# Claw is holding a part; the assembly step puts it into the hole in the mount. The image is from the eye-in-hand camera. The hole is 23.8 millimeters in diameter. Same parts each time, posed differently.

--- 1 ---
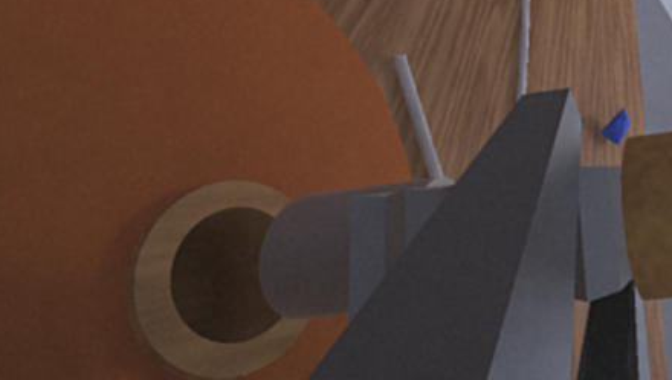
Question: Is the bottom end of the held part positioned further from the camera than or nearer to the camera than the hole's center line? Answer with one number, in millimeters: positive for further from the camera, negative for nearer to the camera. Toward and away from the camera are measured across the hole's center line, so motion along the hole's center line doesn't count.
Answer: 1.1
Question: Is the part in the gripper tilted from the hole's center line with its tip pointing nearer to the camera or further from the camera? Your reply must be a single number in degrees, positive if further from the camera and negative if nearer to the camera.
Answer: -7.3
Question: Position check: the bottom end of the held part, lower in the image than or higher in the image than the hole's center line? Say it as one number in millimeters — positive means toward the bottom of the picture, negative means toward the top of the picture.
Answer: 1.7
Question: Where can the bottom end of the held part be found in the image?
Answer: (303, 254)

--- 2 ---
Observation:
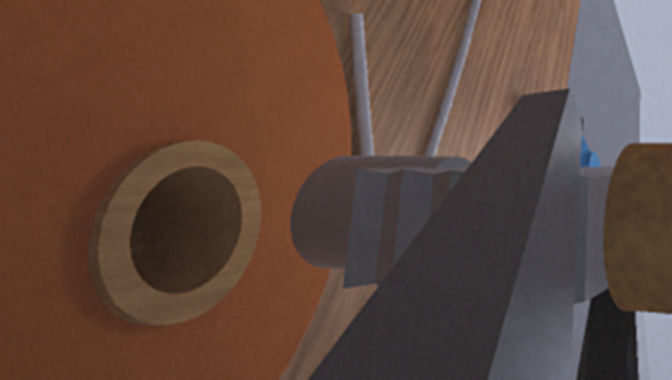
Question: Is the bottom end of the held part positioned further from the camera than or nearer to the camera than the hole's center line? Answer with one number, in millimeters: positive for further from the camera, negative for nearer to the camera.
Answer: 2.1
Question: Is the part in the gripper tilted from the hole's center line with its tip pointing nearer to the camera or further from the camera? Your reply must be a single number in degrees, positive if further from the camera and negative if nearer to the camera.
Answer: 8.5
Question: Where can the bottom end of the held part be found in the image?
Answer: (335, 209)
